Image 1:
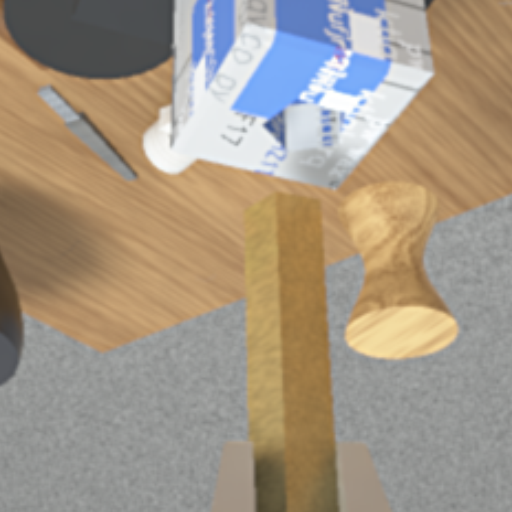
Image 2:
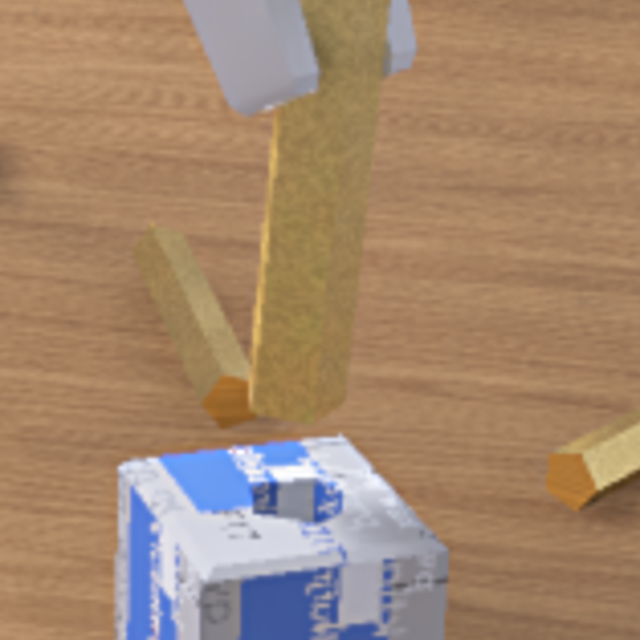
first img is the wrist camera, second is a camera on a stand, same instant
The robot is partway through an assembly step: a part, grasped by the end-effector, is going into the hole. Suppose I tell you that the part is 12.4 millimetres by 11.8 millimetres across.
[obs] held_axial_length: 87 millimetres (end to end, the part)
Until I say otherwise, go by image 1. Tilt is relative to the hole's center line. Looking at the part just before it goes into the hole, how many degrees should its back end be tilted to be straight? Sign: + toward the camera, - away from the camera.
+4°
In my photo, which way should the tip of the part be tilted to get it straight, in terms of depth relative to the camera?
Away from the camera
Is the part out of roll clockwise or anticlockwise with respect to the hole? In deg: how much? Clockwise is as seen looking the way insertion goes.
anticlockwise, 1°
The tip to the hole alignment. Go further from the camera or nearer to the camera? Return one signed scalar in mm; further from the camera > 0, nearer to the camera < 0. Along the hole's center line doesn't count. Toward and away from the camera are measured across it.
-1.6
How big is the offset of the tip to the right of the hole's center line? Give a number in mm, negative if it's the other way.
-4.0
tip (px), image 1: (285, 211)
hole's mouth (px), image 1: (306, 126)
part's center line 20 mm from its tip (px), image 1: (289, 327)
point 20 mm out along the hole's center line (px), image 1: (311, 228)
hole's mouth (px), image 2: (299, 499)
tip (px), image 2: (292, 401)
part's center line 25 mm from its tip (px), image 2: (311, 216)
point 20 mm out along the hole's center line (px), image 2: (306, 355)
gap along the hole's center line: 15.4 mm
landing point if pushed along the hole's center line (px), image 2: (287, 513)
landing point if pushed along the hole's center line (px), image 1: (282, 133)
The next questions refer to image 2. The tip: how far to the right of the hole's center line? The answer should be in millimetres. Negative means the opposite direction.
-1.5
